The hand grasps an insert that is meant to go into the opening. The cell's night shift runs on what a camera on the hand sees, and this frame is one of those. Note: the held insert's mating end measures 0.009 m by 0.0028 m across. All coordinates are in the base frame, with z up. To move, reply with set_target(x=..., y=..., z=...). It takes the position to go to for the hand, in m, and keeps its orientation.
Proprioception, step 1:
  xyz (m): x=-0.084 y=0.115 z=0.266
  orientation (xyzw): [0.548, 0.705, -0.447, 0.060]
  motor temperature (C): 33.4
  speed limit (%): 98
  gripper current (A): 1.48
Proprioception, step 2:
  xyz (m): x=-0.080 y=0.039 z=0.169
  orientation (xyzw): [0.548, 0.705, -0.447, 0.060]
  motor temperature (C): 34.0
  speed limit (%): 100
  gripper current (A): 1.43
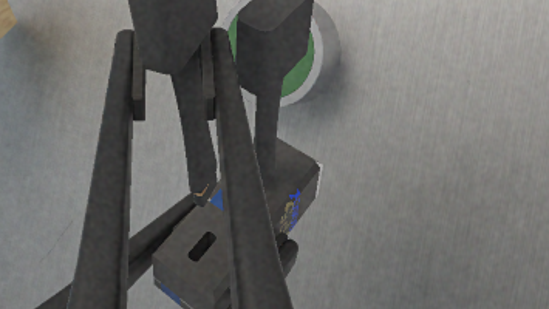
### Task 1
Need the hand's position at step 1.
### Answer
x=-0.084 y=0.115 z=0.266
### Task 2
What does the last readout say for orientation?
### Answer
[0.548, 0.705, -0.447, 0.060]
